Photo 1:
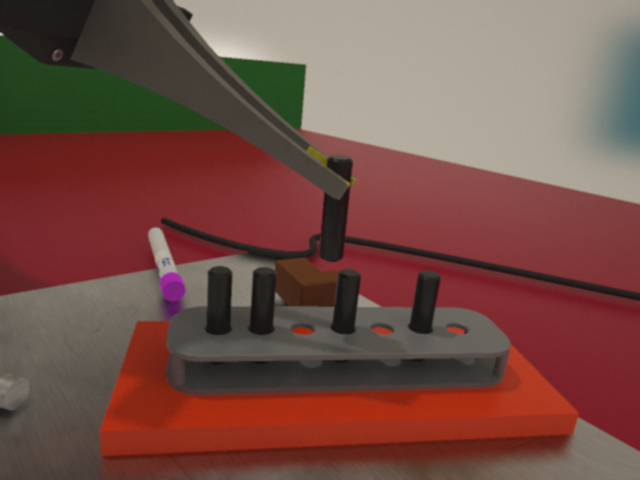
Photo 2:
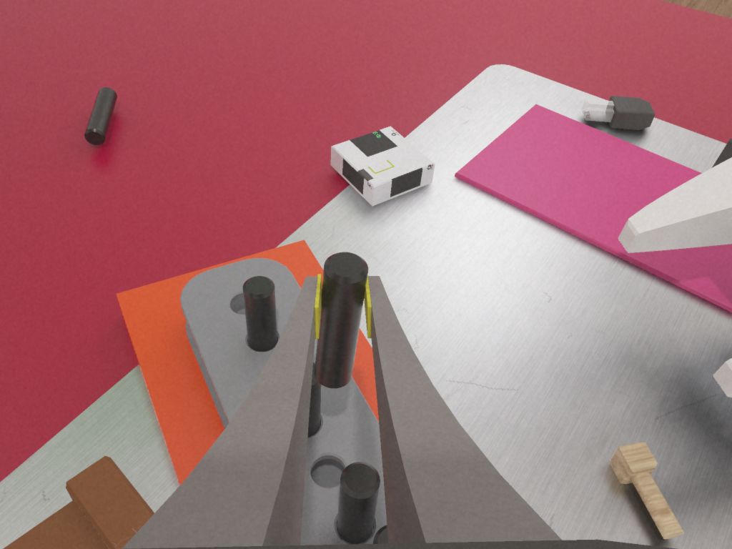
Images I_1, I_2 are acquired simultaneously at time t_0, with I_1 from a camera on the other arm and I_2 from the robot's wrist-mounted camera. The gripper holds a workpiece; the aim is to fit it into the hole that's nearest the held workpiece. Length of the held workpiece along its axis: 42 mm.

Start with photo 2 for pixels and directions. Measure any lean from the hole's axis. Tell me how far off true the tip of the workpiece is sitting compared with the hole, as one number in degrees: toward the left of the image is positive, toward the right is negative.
3°
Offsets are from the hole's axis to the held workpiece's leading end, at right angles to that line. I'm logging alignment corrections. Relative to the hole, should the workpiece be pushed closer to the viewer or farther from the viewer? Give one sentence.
It should be pushed closer to the viewer.
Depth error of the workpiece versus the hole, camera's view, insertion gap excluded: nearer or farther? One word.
farther
